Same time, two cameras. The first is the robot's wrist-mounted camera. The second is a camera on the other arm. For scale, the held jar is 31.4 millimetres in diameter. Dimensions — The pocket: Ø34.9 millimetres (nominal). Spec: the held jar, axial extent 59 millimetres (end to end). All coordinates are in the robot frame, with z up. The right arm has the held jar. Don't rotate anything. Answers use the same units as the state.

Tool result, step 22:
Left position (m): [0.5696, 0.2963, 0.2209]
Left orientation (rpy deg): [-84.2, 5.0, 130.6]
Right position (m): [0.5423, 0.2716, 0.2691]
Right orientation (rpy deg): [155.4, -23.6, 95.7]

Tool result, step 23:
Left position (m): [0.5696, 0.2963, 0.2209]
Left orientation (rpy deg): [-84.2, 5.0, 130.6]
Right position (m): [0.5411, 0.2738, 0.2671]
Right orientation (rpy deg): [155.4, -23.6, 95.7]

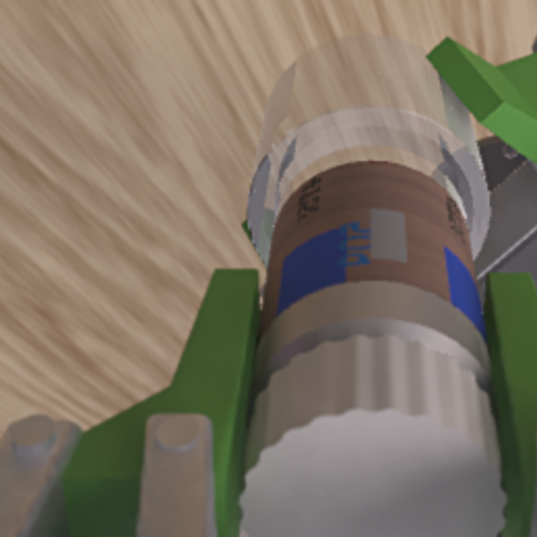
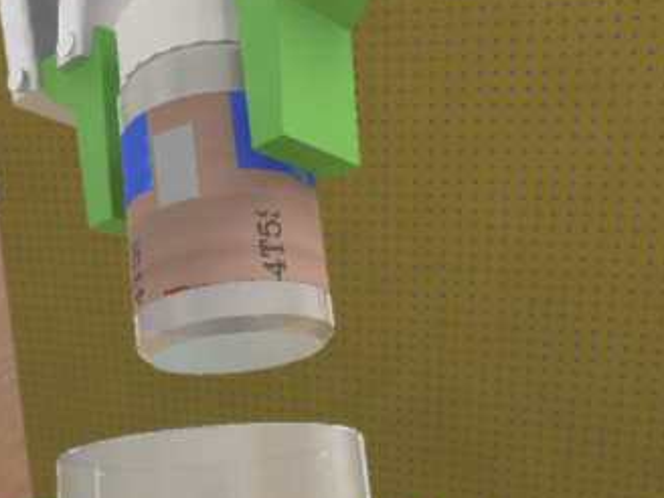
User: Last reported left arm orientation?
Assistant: [-84.2, 5.0, 130.6]
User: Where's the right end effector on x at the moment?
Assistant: 0.5411
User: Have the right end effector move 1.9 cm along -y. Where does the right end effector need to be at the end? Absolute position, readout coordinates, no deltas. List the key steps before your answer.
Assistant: Now at [0.5411, 0.2738, 0.2671]
Move by [0.0000, -0.0190, 0.0000]
x: 0.5411 + 0.0000 = 0.5411
y: 0.2738 - 0.0190 = 0.2548
z: 0.2671 + 0.0000 = 0.2671
=> [0.5411, 0.2548, 0.2671]
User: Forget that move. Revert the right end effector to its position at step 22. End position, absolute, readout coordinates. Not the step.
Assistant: [0.5423, 0.2716, 0.2691]
